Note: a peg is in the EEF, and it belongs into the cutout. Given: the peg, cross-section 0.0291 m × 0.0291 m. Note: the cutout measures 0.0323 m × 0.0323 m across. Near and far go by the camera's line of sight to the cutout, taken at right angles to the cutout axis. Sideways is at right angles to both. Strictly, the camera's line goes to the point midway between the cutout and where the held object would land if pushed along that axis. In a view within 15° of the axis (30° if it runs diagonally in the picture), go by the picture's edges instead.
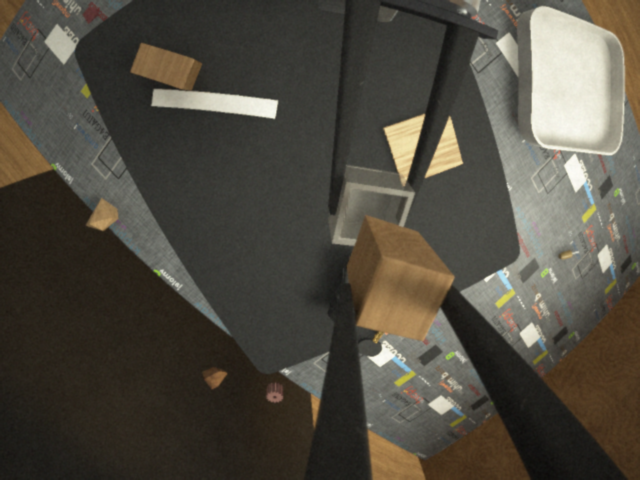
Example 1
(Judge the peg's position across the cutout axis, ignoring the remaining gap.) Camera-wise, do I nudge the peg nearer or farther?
nearer
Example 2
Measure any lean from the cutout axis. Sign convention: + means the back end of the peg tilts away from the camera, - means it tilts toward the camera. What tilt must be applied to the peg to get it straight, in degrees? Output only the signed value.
+17
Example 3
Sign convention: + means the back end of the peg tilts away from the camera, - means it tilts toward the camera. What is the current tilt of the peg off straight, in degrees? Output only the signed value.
-17
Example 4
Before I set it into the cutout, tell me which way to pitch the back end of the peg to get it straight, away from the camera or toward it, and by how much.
Away from the camera by 17°
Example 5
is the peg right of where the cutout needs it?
no
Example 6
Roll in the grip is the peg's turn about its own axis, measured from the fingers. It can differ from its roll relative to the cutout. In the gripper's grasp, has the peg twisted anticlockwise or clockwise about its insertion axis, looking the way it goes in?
Clockwise
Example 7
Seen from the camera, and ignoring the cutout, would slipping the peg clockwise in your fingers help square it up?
No
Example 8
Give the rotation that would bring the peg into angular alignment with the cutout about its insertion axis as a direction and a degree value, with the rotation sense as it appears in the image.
anticlockwise 7 deg
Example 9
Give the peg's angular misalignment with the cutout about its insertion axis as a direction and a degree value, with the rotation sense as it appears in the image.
clockwise 7 deg
